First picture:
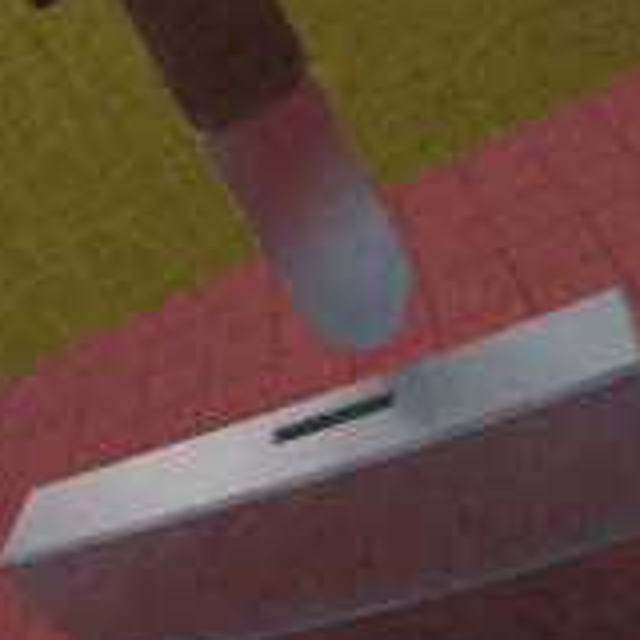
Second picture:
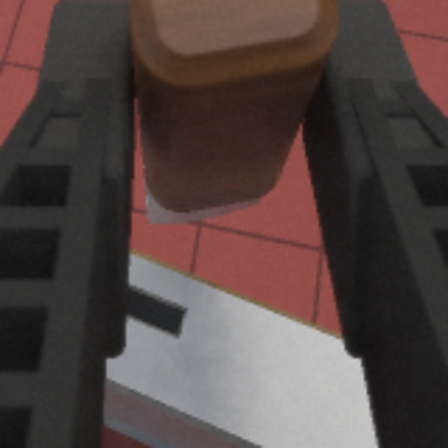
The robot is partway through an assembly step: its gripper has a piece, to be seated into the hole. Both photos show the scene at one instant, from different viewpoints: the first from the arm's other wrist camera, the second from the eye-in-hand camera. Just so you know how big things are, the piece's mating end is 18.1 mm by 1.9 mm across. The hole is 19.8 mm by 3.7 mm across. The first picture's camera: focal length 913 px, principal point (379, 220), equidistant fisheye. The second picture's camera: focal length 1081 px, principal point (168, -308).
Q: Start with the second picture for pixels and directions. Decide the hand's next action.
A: Tilt the piece's back end 7 deg up in the image, pivoting on its bottom. Twist it 30 deg clockwise, as seen from its back end. Shift the piece 12.9 mm left and 12.1 mm down in the image. Then guide it straight in.
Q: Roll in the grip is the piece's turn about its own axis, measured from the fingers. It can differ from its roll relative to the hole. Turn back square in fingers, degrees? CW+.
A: +10°
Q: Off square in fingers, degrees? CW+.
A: -10°
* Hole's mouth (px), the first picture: (331, 417)
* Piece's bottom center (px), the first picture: (383, 338)
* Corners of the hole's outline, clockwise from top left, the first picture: (275, 428), (392, 389), (391, 404), (272, 444)
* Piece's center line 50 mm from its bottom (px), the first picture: (237, 72)
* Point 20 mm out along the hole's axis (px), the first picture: (264, 314)
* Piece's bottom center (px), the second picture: (201, 216)
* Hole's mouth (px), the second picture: (123, 298)
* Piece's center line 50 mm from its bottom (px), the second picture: (211, 146)
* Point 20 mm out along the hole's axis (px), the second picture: (117, 263)
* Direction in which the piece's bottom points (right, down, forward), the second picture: [0.00, 0.58, 0.82]
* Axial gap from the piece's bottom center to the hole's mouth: 0.3 mm
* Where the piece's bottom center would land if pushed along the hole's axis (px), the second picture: (201, 217)
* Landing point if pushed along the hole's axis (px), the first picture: (383, 339)
